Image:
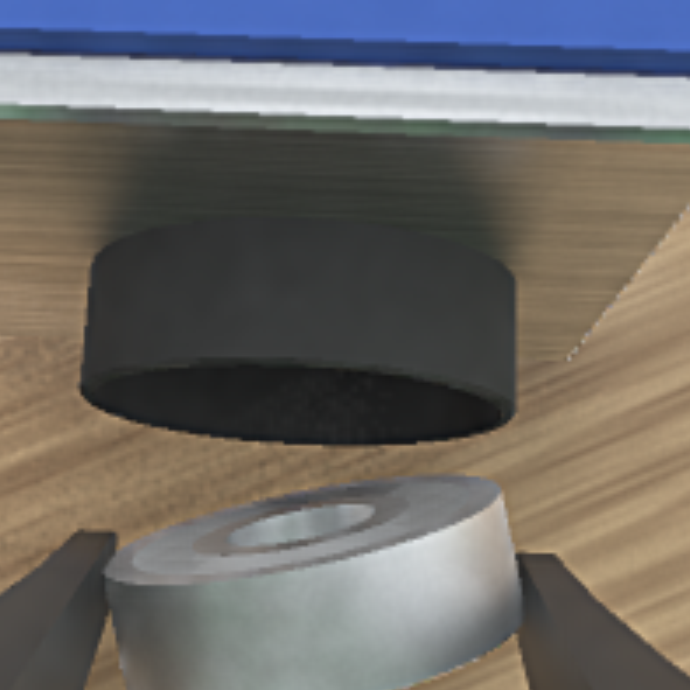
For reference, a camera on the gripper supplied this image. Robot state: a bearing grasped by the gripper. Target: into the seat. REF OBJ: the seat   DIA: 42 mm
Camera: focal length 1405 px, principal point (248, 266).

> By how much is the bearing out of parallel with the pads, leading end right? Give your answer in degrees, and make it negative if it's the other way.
-13.8
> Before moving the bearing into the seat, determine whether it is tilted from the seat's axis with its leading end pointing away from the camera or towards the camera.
Towards
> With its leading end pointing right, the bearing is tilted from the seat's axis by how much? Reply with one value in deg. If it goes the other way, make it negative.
-14.2
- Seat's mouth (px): (296, 410)
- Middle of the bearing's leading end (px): (300, 524)
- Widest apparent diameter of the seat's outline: 409 px
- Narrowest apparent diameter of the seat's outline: 76 px
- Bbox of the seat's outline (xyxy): [93, 365, 501, 444]
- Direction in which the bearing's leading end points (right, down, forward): [-0.20, -0.98, 0.00]
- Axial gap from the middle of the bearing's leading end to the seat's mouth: 11.5 mm
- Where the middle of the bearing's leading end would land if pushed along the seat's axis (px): (305, 413)
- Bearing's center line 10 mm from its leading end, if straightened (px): (295, 625)
